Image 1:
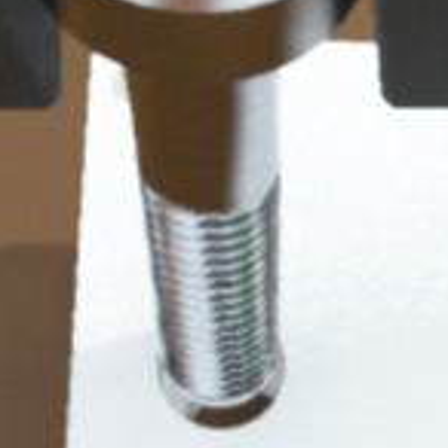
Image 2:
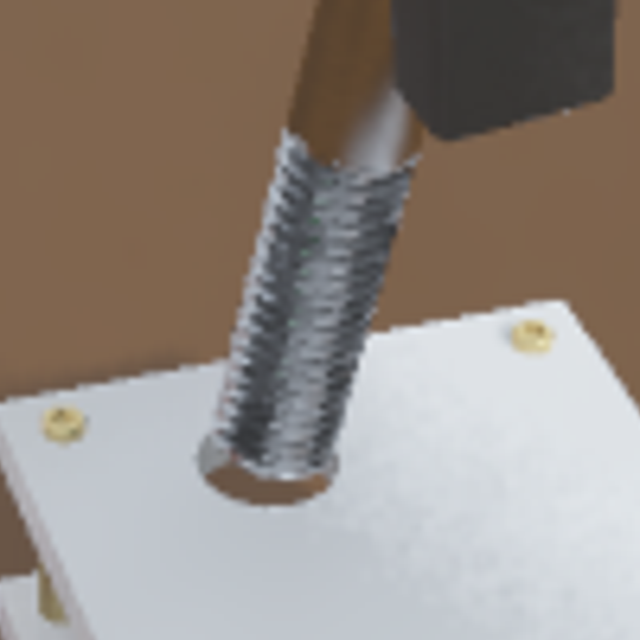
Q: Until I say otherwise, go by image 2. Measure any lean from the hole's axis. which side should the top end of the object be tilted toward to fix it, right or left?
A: left
